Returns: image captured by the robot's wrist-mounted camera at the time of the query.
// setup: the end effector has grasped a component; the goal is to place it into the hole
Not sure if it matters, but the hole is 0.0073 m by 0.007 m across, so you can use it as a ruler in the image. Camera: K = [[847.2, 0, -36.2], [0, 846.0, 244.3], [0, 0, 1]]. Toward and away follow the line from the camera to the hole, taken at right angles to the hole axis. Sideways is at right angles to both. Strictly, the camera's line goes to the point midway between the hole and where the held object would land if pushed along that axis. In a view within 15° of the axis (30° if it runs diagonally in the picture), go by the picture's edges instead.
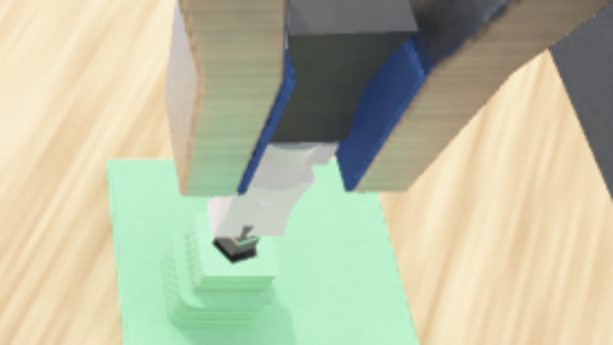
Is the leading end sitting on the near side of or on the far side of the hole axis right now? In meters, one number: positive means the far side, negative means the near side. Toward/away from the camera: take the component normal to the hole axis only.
-0.005
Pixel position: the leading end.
[234, 241]
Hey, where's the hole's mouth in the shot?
[235, 243]
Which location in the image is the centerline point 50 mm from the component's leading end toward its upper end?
[342, 21]
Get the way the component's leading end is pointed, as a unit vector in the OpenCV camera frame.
[0.05, 0.47, 0.88]
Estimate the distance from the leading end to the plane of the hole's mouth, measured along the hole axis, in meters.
0.008 m
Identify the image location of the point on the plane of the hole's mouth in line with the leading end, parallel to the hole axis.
[219, 264]
